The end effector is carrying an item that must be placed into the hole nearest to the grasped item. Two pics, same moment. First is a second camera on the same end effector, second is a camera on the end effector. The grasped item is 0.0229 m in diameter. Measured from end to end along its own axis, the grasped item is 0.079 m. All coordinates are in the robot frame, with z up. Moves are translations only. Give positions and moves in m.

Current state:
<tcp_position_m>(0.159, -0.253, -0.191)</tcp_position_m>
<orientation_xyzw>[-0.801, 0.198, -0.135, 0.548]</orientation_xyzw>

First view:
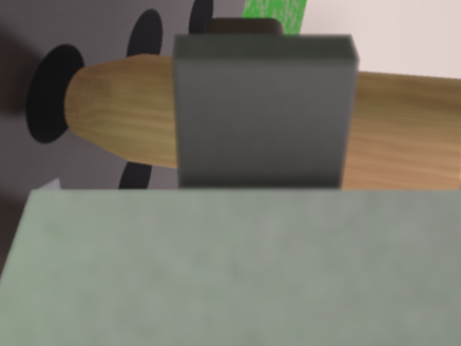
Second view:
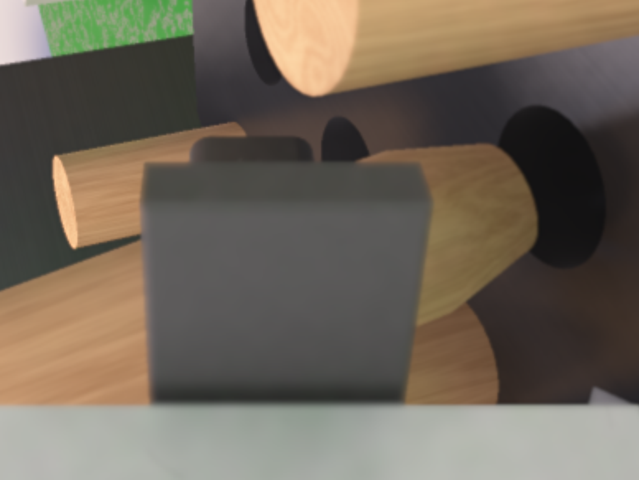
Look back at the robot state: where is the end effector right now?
(0.159, -0.253, -0.191)

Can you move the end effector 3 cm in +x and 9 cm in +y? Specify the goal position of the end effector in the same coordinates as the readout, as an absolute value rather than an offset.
(0.189, -0.163, -0.191)
